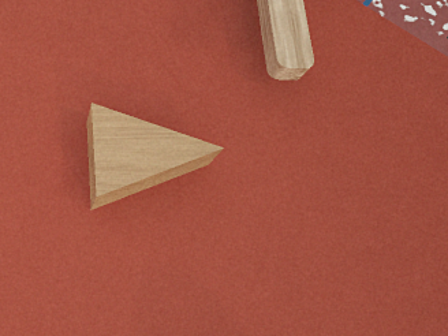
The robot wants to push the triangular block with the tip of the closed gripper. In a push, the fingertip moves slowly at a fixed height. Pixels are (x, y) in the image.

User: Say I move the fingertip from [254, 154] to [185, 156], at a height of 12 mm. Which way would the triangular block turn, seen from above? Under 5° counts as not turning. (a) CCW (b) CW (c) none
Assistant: c
